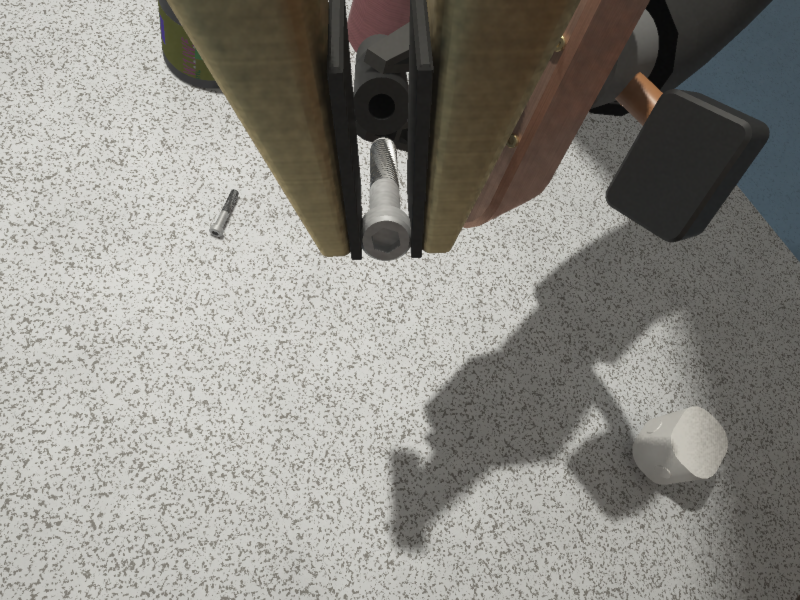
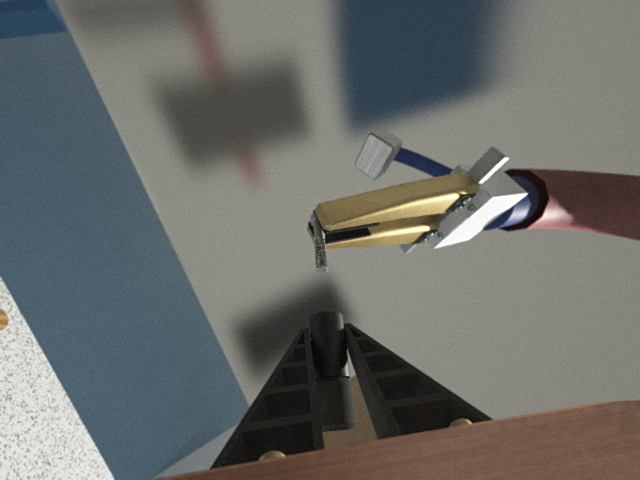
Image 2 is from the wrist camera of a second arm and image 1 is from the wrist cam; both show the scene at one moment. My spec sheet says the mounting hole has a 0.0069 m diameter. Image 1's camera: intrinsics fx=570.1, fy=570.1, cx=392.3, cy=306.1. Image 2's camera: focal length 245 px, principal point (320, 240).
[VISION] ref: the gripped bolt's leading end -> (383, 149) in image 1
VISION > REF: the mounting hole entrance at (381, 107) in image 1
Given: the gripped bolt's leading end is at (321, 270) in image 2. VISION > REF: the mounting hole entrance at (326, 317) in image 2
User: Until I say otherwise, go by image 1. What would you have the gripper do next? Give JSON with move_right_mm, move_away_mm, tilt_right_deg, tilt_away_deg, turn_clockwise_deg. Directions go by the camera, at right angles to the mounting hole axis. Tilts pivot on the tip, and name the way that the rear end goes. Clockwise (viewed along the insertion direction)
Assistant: {"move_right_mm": 0.0, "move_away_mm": -0.2, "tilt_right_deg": 0, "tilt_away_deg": 1, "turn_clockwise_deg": 0}
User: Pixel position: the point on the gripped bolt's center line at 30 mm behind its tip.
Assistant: (385, 219)
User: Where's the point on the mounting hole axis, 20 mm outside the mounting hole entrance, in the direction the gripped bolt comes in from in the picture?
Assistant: (382, 140)
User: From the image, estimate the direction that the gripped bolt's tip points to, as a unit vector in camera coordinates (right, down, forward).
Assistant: [-0.03, -0.64, 0.77]
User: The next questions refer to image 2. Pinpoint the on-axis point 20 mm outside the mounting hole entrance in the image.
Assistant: (322, 278)
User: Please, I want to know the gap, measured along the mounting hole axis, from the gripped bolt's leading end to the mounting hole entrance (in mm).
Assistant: 24.7 mm
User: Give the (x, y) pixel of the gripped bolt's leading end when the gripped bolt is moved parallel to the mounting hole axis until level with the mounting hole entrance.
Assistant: (325, 317)
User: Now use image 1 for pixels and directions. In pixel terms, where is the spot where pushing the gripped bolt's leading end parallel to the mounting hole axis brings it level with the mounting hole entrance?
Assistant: (381, 107)
